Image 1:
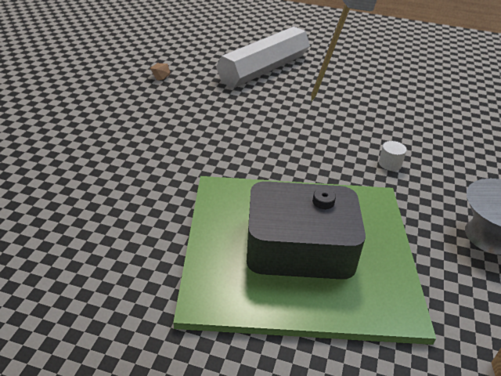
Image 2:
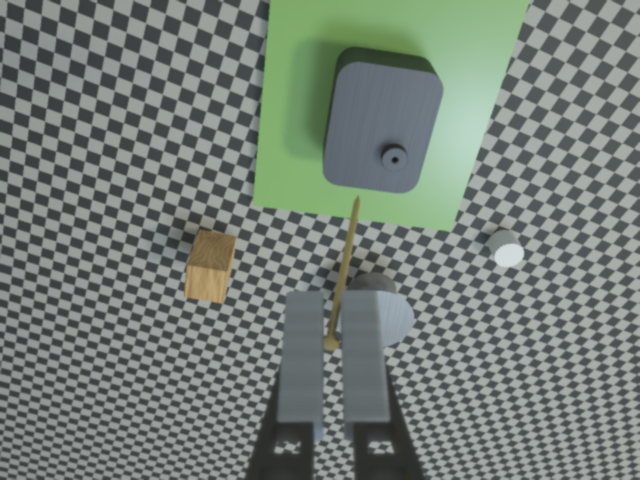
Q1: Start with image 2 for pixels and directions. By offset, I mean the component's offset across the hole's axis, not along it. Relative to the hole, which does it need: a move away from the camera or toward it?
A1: away
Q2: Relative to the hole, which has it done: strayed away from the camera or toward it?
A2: toward
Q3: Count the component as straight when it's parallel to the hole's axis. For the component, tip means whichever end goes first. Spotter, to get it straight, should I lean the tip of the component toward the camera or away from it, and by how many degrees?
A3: Away from the camera, 6°
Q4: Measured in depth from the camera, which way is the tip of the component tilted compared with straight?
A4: Toward the camera
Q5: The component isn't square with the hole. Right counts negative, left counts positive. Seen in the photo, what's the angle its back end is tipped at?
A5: 11°
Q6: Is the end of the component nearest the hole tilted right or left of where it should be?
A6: right
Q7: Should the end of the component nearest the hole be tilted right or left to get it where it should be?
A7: left
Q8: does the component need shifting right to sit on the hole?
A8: yes
